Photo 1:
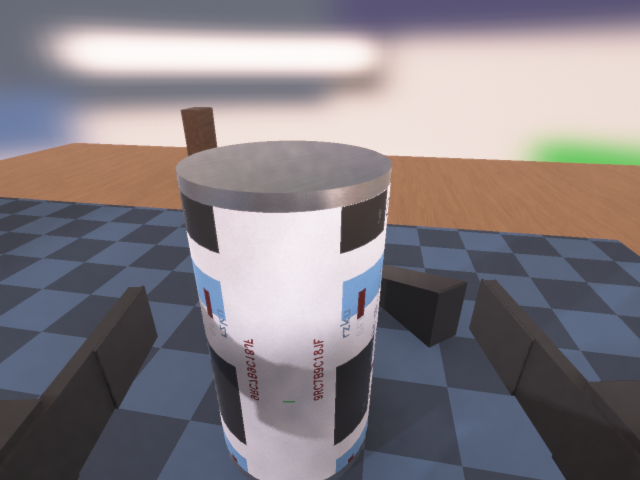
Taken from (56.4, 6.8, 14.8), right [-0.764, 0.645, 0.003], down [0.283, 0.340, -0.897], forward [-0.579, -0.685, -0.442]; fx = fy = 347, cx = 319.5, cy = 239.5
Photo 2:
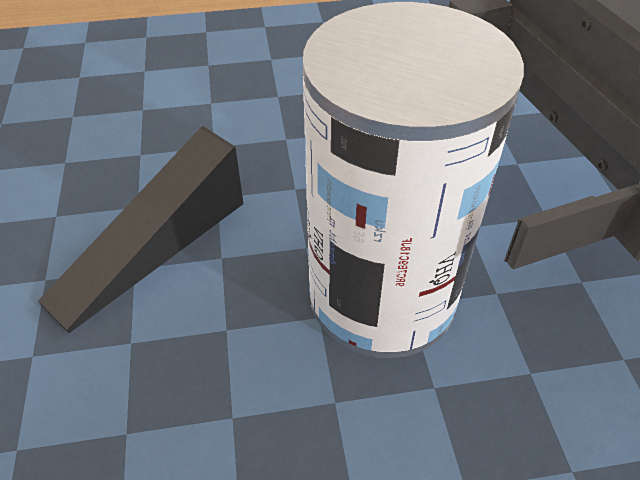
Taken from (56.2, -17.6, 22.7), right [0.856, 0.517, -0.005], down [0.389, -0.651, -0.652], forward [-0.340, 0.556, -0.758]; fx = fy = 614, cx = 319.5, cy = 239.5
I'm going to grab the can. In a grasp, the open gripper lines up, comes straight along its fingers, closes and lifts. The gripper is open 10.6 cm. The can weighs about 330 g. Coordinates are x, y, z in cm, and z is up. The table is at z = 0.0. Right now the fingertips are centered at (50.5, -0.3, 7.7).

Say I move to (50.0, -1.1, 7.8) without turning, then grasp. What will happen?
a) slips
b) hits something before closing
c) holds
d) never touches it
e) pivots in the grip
c

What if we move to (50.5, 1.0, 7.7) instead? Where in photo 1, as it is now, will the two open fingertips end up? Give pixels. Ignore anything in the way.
(165, 332) and (514, 324)

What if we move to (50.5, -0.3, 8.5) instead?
(146, 293) and (478, 286)
